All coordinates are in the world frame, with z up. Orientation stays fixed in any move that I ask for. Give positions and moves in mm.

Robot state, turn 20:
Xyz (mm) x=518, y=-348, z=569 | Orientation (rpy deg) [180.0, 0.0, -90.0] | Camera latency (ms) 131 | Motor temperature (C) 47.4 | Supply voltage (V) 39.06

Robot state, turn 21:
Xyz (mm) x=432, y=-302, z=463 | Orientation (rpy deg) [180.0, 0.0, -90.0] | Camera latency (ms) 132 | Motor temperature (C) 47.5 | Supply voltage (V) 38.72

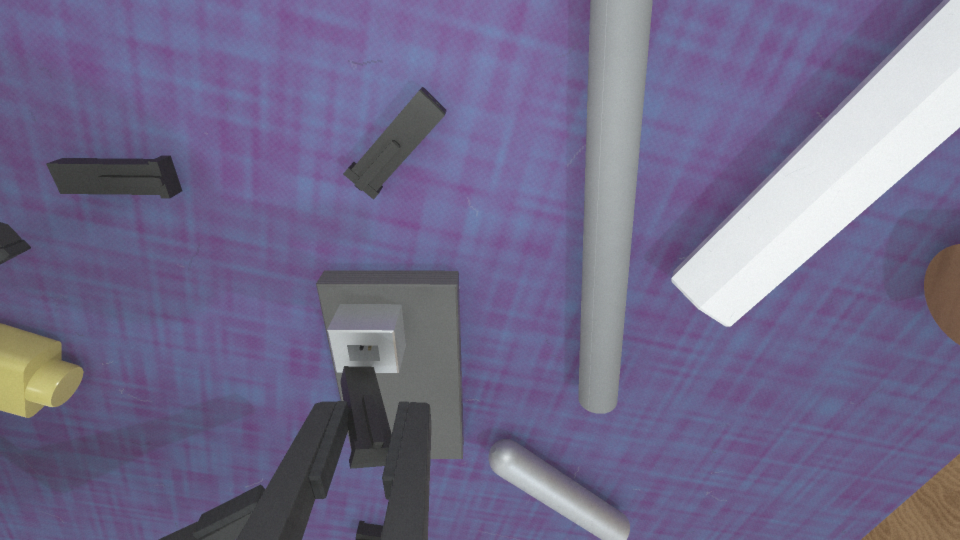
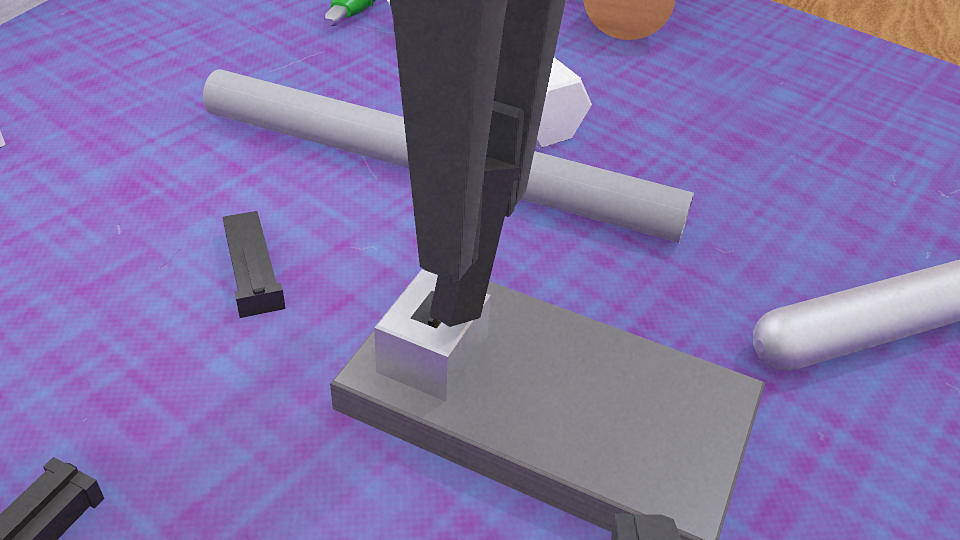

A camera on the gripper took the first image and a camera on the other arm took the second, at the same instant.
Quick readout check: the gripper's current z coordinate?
463
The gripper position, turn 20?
x=518, y=-348, z=569
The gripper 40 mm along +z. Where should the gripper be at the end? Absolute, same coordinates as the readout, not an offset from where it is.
x=432, y=-302, z=503
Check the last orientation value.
[180.0, 0.0, -90.0]
